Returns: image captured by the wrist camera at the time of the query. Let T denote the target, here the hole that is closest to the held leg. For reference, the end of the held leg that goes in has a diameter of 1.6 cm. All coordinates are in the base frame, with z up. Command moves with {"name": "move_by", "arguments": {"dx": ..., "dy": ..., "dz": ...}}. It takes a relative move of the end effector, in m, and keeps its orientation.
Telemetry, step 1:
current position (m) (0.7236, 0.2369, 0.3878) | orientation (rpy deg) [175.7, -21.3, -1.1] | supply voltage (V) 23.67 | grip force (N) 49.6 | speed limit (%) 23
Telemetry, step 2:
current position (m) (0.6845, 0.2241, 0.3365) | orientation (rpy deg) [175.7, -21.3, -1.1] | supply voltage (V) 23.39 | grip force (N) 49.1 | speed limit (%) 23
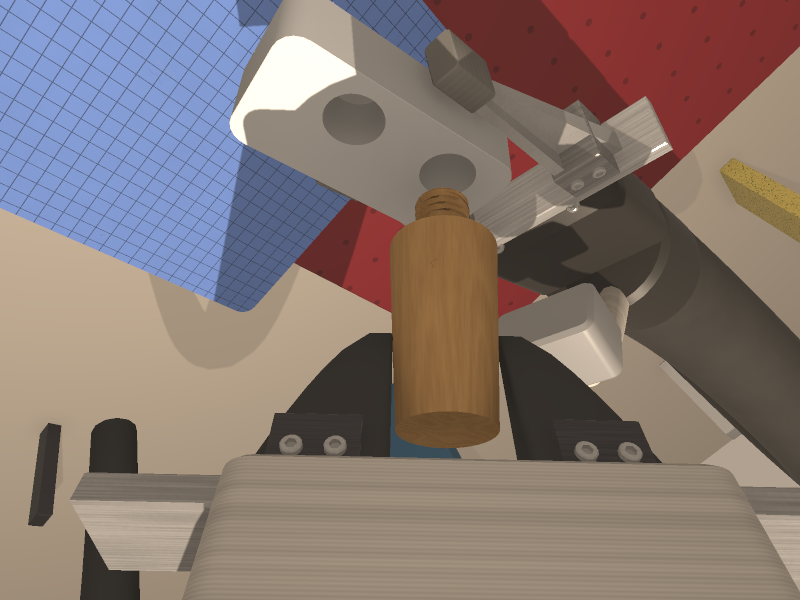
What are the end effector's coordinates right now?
(0.6845, 0.2241, 0.3365)

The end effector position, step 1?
(0.7236, 0.2369, 0.3878)
